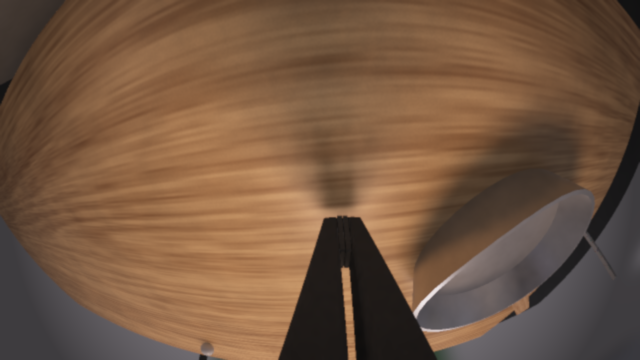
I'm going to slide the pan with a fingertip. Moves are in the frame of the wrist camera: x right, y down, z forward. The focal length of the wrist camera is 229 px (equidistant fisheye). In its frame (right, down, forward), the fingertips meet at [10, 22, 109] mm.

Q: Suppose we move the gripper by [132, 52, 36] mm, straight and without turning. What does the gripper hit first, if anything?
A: The pan

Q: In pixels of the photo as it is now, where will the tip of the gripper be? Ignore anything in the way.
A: [489, 267]

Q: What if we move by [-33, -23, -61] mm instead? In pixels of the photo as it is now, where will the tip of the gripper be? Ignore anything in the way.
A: [220, 173]

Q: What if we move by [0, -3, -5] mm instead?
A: [342, 221]
